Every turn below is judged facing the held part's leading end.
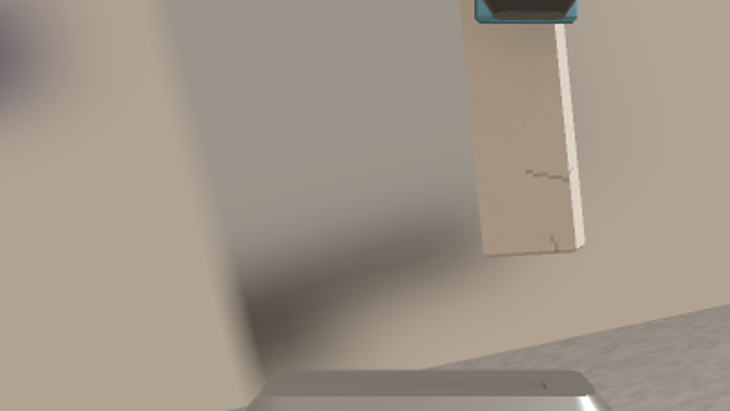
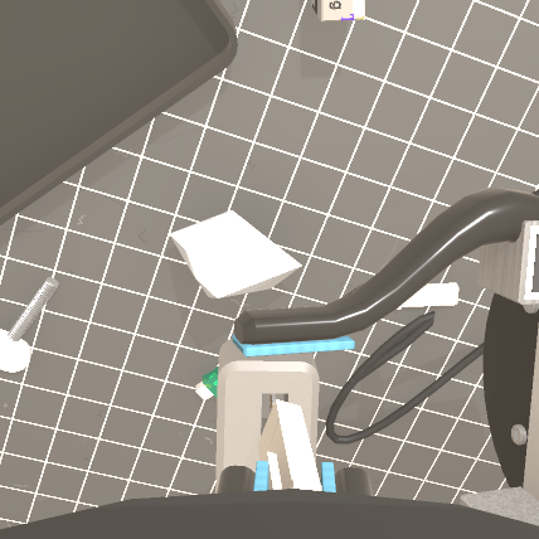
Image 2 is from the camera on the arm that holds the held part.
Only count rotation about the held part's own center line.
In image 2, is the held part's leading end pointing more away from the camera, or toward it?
Away

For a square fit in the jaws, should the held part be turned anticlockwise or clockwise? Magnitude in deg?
20° clockwise
